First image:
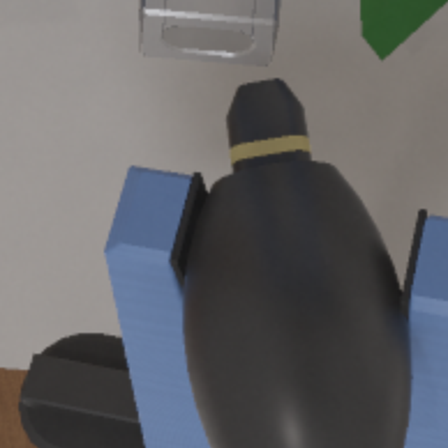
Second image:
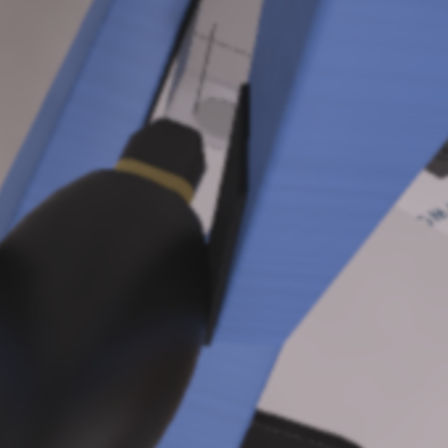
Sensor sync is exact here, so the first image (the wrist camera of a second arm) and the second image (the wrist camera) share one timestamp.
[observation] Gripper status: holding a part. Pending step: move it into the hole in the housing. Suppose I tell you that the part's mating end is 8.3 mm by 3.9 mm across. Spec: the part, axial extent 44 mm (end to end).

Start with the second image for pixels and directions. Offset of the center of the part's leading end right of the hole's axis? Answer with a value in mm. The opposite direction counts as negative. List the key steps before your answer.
Tip at [179, 131], hole at [237, 125]
Gap along the axis ≈ 4.0 mm
Pushed straight in, it lands at [186, 98]
Its miss has a component of 55.8 px left
Scale that way ≈ 9.88 px/mm
Offset = 55.8 / 9.88 = 5.6 mm
Answer: -5.6
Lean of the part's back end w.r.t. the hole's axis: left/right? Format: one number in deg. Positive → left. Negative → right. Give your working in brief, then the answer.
Tip at [179, 131]
30 mm back along its center line: [64, 369]
If it were straight, that would be at [117, 397]
The difference has a component of 57.0 px left
At about 10.82 px/mm, that's 57.0 / 10.82 = 5.3 mm
Its back end leans asin(5.3 / 30) = 10° that way, so its tip points right
Answer: 10
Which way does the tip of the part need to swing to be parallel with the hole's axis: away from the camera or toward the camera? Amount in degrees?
toward, 4°
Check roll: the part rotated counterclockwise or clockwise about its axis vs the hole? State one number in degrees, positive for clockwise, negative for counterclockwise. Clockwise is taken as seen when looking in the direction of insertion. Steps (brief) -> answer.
Across its tip, its midline runs from [155, 122] to [202, 140]
Matched to the hole, that would run from [156, 118] to [201, 143]
So it's rolled about 12° counterclockwise
Answer: -12
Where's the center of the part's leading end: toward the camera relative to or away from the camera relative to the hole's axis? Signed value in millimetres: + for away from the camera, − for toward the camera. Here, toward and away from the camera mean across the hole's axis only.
-2.1
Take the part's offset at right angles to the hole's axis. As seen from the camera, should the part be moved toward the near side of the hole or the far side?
far
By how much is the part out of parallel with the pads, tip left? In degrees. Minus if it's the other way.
-20
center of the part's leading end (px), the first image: [260, 85]
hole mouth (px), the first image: [207, 41]
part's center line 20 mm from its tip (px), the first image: [286, 267]
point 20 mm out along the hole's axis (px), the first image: [194, 220]
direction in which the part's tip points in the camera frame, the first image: [-0.13, -0.96, 0.24]
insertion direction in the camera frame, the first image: [0.05, -0.96, 0.29]
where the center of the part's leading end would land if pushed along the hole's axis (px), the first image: [262, 51]
